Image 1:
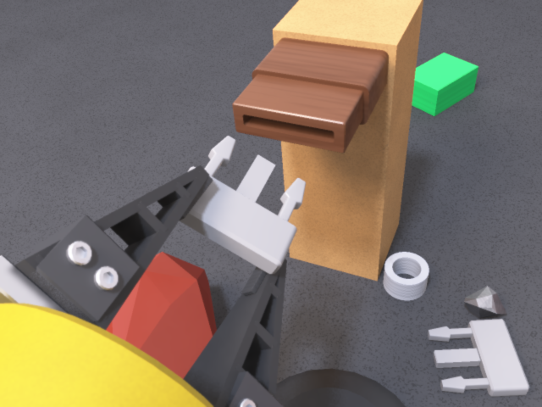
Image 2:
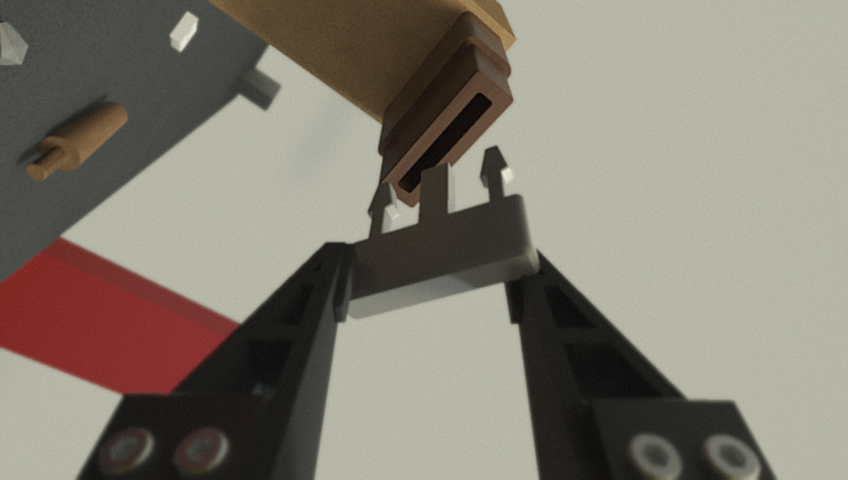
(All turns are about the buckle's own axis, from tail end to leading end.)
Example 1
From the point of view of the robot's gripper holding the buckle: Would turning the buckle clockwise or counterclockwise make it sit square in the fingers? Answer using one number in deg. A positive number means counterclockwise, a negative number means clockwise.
-23

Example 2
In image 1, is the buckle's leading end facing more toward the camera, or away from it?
away
